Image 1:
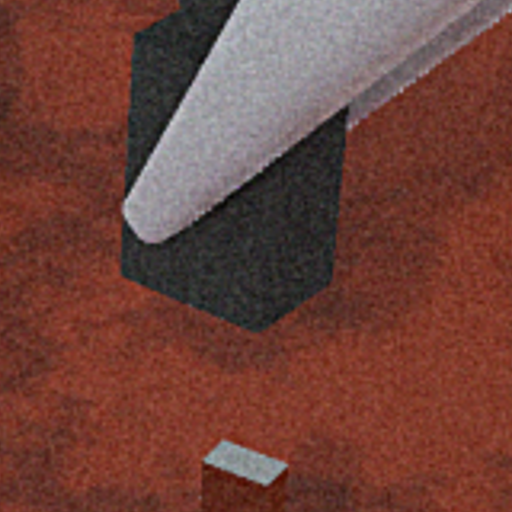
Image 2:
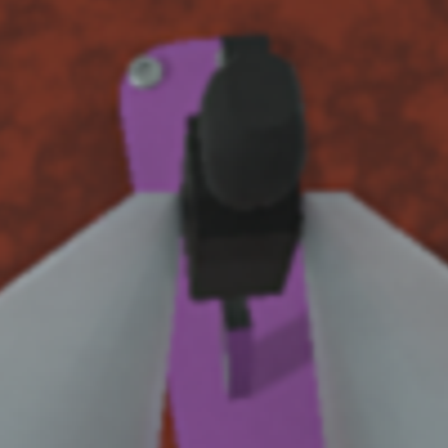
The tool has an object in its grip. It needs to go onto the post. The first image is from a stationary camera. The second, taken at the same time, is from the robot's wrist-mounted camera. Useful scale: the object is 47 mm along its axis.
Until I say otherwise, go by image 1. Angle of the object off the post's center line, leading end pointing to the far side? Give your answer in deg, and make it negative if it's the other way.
-4
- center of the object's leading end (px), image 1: [226, 279]
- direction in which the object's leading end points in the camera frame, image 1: [-0.11, 0.86, 0.50]
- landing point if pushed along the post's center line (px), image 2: [232, 288]
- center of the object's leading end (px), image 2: [231, 242]
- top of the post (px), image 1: [245, 462]

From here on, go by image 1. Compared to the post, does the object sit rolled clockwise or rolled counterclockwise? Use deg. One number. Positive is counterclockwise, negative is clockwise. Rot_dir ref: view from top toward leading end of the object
-4

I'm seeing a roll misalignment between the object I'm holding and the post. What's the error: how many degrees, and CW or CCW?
4° CW

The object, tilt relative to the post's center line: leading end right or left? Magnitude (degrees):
left, 2°

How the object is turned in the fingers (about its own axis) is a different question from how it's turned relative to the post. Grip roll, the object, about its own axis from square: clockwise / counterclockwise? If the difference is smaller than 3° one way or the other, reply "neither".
counterclockwise
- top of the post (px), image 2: [235, 305]
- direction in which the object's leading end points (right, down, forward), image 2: [-0.07, 0.35, 0.93]
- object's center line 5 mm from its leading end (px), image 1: [229, 232]
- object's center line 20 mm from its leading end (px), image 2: [242, 185]

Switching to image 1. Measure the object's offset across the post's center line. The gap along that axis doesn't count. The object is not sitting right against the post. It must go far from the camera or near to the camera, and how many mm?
Near to the camera, by 1.3 mm.

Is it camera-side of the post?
No.
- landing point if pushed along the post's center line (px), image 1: [220, 453]
